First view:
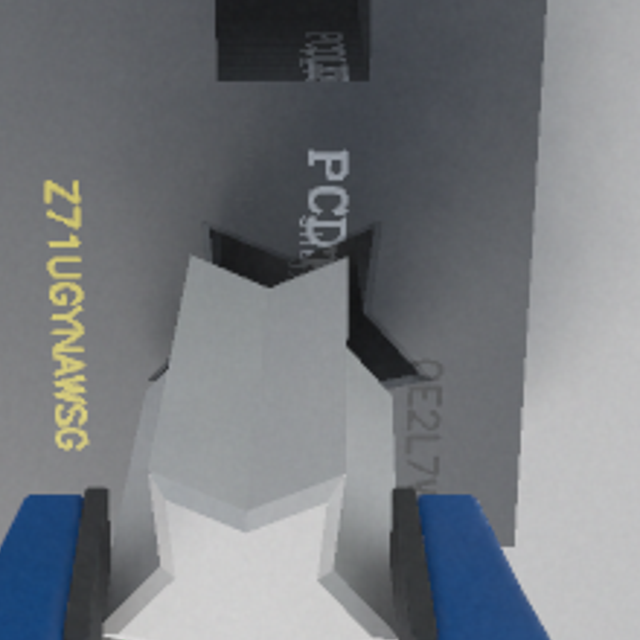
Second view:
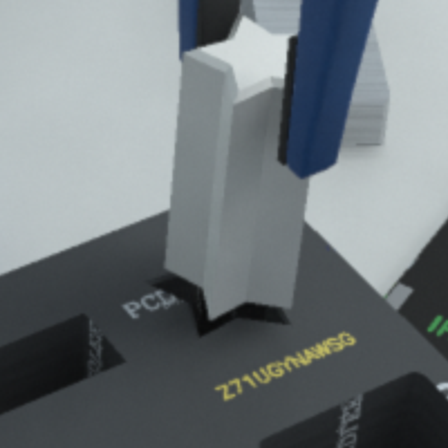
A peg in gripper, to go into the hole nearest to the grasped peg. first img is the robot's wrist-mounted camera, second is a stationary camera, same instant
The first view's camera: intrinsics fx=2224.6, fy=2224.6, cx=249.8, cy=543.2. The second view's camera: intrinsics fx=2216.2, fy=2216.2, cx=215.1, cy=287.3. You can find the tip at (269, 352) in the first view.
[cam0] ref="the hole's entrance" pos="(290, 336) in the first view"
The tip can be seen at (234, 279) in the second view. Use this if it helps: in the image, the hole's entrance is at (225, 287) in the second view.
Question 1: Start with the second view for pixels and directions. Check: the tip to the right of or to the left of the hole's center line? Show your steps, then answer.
Tip at (234, 279), hole at (225, 287)
Gap along the axis ≈ 3.4 mm
Pushed straight in, it lands at (233, 294)
Its miss has a component of 8.0 px to the right
Scale that way ≈ 5.94 px/mm
Offset = 8.0 / 5.94 = 1.3 mm
Final answer: Right
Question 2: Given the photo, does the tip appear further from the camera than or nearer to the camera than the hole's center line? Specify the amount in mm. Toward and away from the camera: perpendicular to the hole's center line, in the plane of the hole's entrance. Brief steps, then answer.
The second view: tip at (234, 279), hole at (225, 287)
The first view: tip at (269, 352), hole at (290, 336)
Let g be the gap along the axis, d the offset away from the second view's camera, and s the offset to the right in the second view
s ≈ 1.3 mm
In the second view it looks 1.5 mm out along the axis: 0.74 g + 0.68 d = 1.5
In the first view it looks -2.0 mm across the axis (right is positive): 0.77 d - 0.64 s = -2.0
Solving: g = 3.4 mm, d = -1.5 mm
Final answer: 1.5 mm nearer
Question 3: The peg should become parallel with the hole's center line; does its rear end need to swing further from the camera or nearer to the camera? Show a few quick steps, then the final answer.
Tip at (234, 279)
30 mm back along its center line: (250, 143)
If it were straight, that would be at (245, 139)
The difference has a component of 4.0 px nearer to the camera
At about 3.98 px/mm, that's 4.0 / 3.98 = 1.0 mm
Its rear end leans asin(1.0 / 30) = 2° that way, so its tip points further from the camera
Final answer: Further
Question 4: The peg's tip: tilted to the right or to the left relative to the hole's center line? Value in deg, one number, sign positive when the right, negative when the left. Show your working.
Tip at (234, 279)
30 mm back along its center line: (250, 143)
If it were straight, that would be at (245, 139)
The difference has a component of 4.8 px to the right
At about 6.34 px/mm, that's 4.8 / 6.34 = 0.8 mm
Its rear end leans asin(0.8 / 30) = 2° that way, so its tip points to the left
Final answer: -2
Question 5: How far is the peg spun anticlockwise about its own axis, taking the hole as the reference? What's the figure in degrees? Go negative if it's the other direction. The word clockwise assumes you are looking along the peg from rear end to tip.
0
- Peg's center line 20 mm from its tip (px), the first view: (260, 441)
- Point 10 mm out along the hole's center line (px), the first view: (292, 377)
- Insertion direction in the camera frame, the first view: [0.00, -0.45, 0.89]
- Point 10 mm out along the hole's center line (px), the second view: (229, 243)
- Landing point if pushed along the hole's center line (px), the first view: (268, 338)
